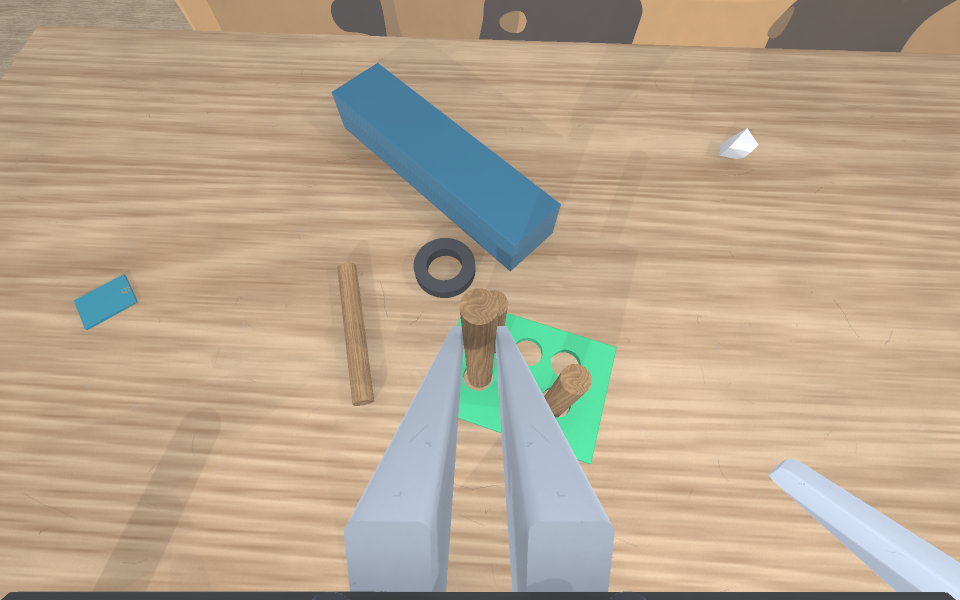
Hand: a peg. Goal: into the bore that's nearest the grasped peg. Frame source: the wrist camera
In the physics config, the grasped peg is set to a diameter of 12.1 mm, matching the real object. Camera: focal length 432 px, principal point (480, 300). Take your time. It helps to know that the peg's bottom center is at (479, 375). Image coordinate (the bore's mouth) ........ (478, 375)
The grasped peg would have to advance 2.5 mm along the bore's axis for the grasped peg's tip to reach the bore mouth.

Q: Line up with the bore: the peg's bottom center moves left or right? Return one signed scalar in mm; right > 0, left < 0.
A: -1
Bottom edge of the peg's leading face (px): (479, 387)
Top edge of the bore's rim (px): (478, 361)
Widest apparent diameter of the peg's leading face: 24 px
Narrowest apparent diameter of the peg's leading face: 24 px
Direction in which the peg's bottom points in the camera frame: [0.00, 0.40, 0.92]
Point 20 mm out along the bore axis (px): (478, 365)
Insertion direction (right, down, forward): [0.00, 0.40, 0.92]
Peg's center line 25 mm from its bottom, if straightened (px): (479, 362)
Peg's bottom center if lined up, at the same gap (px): (478, 374)
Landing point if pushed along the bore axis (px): (479, 376)
